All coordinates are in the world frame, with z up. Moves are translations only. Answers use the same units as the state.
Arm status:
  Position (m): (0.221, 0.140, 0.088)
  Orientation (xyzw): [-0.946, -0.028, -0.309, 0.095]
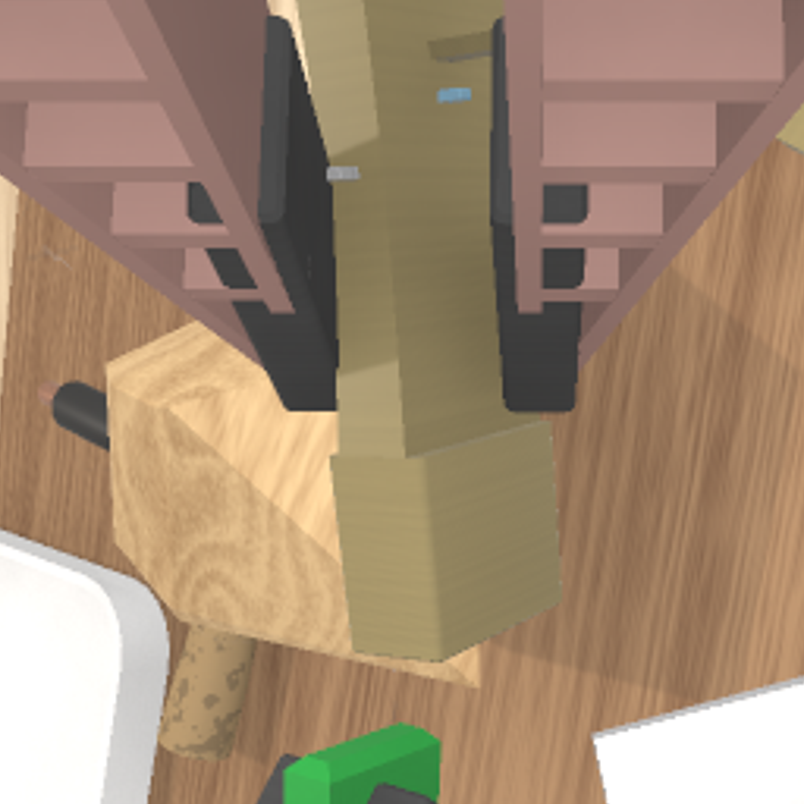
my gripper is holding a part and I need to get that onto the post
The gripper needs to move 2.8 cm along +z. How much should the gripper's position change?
(0.000, 0.000, 0.028)
